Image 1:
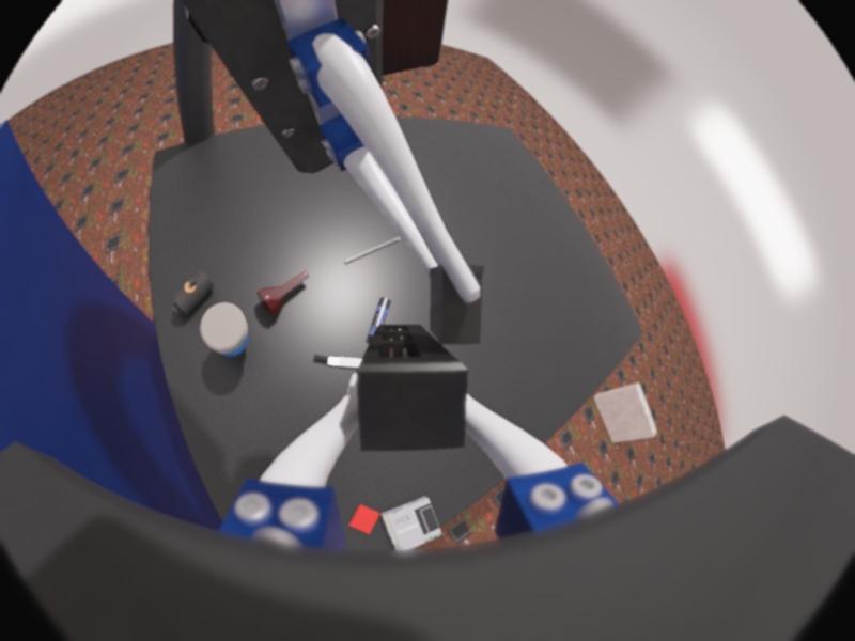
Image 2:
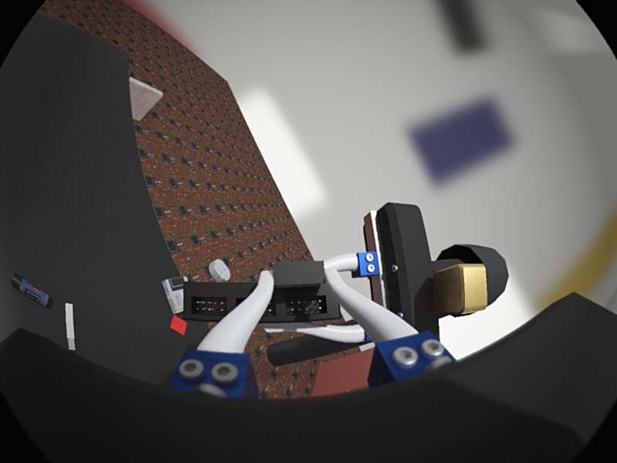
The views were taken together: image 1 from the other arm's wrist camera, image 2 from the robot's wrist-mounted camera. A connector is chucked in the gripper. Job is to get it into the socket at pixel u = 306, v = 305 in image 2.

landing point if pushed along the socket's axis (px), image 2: (296, 278)
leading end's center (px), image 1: (452, 336)
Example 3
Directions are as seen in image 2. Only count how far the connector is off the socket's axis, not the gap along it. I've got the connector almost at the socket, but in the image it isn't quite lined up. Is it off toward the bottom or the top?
top
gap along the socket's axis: 2.8 mm
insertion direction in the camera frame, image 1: [-0.01, 1.00, 0.07]
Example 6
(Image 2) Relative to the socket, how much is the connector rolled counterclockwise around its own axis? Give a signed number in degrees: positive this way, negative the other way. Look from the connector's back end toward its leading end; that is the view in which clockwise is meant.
0
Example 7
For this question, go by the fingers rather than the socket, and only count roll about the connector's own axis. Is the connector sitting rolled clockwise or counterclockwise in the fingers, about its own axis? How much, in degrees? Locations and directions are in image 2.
0°
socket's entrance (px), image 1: (398, 349)
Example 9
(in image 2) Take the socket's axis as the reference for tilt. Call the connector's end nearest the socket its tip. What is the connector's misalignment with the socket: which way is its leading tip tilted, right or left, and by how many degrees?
Left, 3 degrees
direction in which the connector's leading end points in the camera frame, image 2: [-0.14, 0.34, 0.93]
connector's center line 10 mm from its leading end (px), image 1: (452, 304)
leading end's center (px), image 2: (296, 278)
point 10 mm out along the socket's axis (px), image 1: (398, 314)
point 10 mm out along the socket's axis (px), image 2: (307, 305)
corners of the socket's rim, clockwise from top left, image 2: (285, 297), (326, 295), (327, 313), (286, 315)
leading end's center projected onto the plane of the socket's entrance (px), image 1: (451, 345)
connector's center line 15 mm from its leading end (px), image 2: (298, 274)
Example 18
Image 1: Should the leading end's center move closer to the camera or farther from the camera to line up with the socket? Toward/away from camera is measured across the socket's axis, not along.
closer
